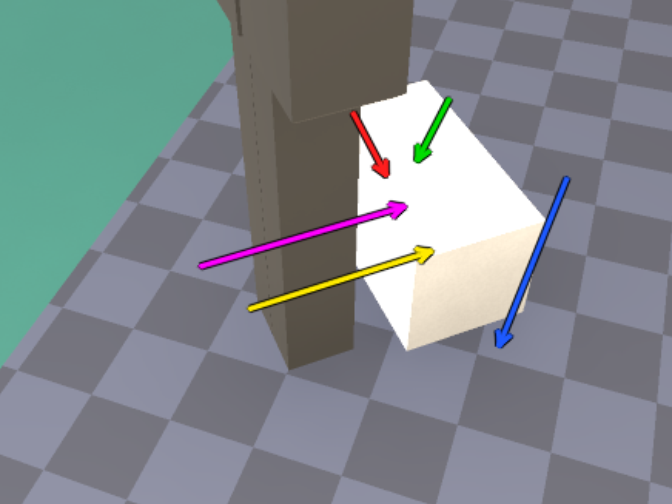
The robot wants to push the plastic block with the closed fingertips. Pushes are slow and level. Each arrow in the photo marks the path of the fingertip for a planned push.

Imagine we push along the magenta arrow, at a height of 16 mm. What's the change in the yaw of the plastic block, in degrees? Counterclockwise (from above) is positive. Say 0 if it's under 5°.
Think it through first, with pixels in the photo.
The push goes from [201, 266] to [403, 206].
In the photo, it goes mostly right.
The center of mass is at [417, 208]. Projected to the push's height, it's at [417, 202].
The push's line passes through the center of mass.
Pushing right, through the center of mass, slides it with almost no turn.
Answer: 0
